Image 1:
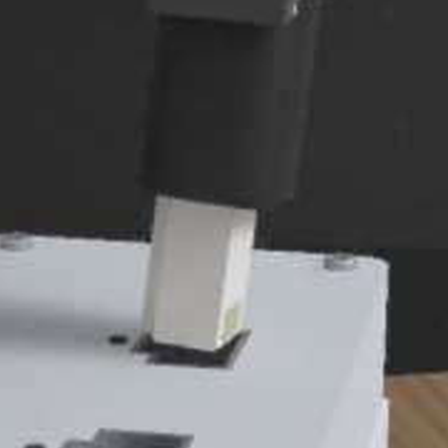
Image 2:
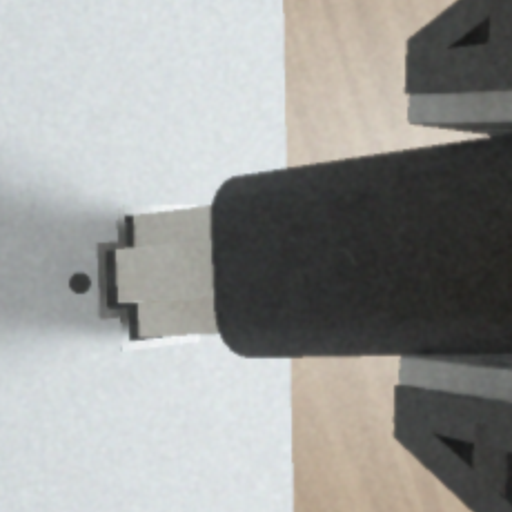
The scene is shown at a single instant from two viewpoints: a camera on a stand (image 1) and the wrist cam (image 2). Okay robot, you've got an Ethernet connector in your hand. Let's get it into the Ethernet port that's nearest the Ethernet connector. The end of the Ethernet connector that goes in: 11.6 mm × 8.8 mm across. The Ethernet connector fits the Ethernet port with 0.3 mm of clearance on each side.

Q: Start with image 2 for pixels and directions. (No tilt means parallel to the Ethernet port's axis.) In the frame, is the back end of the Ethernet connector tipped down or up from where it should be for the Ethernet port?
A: up

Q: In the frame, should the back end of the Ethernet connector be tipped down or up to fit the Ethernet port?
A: down

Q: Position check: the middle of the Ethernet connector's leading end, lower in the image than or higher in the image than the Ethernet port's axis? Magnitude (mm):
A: 0.1 mm higher

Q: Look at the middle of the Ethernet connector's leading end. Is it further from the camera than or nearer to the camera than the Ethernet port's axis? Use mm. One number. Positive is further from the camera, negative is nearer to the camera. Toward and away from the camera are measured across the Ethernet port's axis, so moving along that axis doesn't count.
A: -0.3

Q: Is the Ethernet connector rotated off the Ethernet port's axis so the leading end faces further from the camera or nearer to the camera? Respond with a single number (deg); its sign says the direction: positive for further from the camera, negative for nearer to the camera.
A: -4

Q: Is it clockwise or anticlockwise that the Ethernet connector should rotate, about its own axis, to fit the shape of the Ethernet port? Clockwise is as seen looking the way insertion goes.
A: anticlockwise

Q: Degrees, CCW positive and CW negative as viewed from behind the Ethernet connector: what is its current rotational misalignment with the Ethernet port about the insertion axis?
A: -4°
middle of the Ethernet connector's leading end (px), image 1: (197, 337)
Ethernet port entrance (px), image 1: (199, 347)
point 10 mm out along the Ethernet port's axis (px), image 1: (201, 253)
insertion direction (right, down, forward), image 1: [-0.04, 0.97, 0.23]
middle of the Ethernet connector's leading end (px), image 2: (163, 276)
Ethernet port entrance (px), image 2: (159, 276)
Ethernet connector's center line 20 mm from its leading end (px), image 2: (311, 263)
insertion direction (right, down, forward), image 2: [-0.76, -0.07, 0.65]
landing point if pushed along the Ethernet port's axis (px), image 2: (156, 275)
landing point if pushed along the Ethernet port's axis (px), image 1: (197, 346)

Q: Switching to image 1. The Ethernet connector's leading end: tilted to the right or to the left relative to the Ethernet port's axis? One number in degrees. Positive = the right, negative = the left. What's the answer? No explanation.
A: -6
